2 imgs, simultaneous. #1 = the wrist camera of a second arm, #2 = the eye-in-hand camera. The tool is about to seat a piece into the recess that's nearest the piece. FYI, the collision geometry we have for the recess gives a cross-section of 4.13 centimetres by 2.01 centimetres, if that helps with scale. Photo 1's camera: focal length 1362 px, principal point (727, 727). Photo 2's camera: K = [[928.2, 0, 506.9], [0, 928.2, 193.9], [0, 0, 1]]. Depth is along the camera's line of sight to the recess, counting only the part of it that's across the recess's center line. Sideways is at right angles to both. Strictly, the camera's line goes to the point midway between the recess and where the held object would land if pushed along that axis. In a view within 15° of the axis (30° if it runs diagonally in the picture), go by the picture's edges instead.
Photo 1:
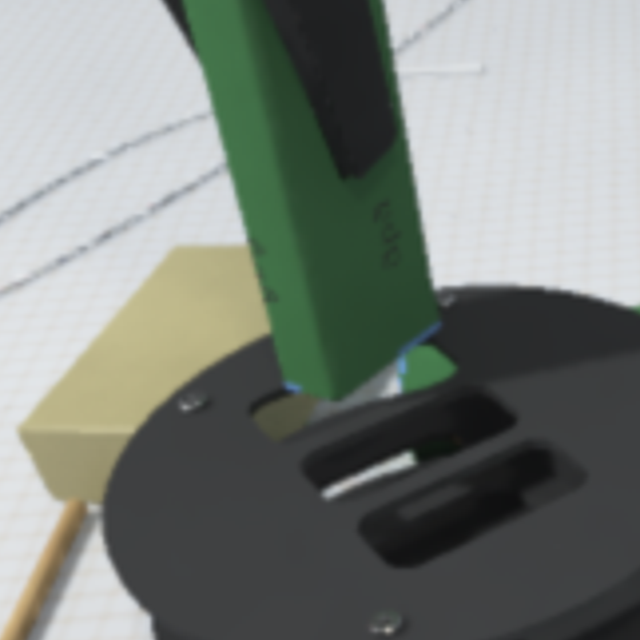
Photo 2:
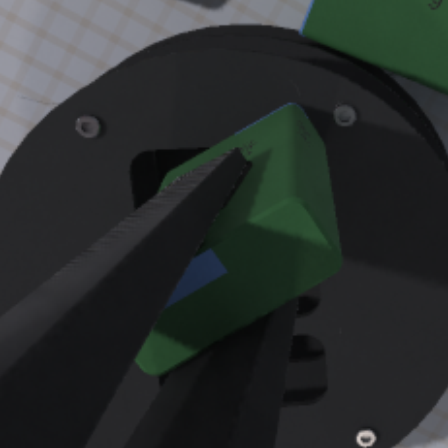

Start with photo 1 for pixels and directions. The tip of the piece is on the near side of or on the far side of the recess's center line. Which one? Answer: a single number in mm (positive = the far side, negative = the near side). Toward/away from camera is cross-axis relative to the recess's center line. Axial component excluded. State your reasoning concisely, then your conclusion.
Photo 1: tip at (366, 356), recess at (354, 386)
Photo 2: tip at (246, 163), recess at (223, 188)
Let g be the gap along the axis, d the offset away from photo 1's camera, and s the offset to the right in photo 1
s ≈ 4.0 mm
In photo 1 it looks 5.2 mm out along the axis: 0.86 g + 0.51 d = 5.2
In photo 2 it looks -7.4 mm out along the axis: 0.33 g - 0.92 d - 0.21 s = -7.4
Solving: g = 1.5 mm, d = 7.7 mm
Answer: 7.7
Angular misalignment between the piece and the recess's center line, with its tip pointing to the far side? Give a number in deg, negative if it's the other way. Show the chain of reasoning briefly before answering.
If it were straight, the piece would be seen about 61° from end-on
It's seen about 63° from end-on
Its rear end leans 63 - 61 = 2° to the far side, so its tip points to the near side
Answer: -2
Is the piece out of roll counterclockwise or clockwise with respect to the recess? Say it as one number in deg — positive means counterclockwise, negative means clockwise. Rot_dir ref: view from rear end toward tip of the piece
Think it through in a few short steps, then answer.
Across its tip, its midline runs from (339, 350) to (392, 363)
Matched to the recess, that would run from (352, 344) to (380, 369)
So it's rolled about 27° counterclockwise
Answer: 27
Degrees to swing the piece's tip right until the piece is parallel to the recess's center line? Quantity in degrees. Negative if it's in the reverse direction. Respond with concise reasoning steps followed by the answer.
Tip at (366, 356)
30 mm back along its center line: (334, 213)
If it were straight, that would be at (324, 217)
The difference has a component of 11.2 px right
At about 5.35 px/mm, that's 11.2 / 5.35 = 2.1 mm
Its rear end leans asin(2.1 / 30) = 4° that way, so its tip points left
Answer: 4
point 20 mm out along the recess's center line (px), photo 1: (326, 296)
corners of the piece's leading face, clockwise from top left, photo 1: (285, 388), (390, 314), (441, 326), (339, 403)
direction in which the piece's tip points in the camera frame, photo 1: [0.02, 0.72, 0.69]
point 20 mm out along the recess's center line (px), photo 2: (209, 215)
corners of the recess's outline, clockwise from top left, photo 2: (126, 151), (308, 142), (315, 222), (137, 233)
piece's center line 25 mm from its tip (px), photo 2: (240, 193)
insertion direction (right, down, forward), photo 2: [-0.14, -0.30, 0.94]
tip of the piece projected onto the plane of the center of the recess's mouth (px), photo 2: (246, 161)
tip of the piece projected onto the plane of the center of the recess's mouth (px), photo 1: (368, 363)
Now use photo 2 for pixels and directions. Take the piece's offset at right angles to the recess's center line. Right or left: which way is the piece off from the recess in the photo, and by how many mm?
Right, 2.3 mm
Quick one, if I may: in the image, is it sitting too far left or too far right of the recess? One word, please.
right
